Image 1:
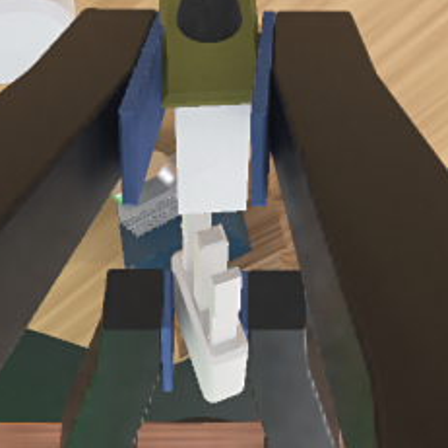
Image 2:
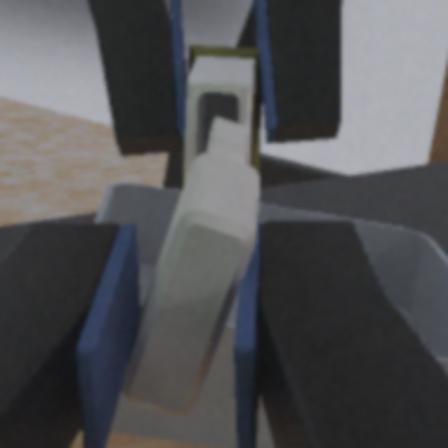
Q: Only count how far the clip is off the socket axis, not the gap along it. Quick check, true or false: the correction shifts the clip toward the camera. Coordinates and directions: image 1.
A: False
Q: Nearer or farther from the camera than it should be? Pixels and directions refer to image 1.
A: nearer
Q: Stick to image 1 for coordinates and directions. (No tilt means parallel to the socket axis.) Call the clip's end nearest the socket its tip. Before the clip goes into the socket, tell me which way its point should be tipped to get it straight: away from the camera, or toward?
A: Away
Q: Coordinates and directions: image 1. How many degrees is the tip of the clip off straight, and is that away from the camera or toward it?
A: 5.1°, toward the camera
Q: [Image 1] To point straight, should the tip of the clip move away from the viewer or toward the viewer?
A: away
